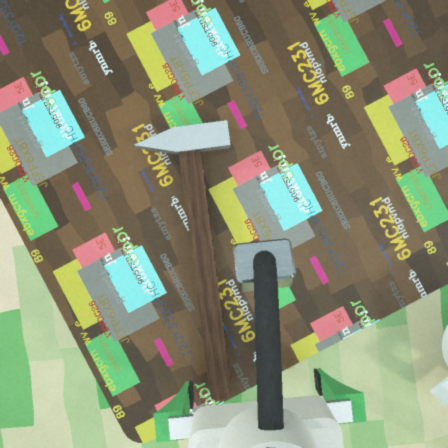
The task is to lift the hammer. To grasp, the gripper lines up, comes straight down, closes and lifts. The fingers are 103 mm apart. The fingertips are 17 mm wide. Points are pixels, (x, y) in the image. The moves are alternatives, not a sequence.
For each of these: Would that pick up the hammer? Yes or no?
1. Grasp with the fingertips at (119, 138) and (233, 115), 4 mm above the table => No
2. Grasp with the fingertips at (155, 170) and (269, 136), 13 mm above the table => Yes
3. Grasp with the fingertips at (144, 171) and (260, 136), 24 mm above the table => No
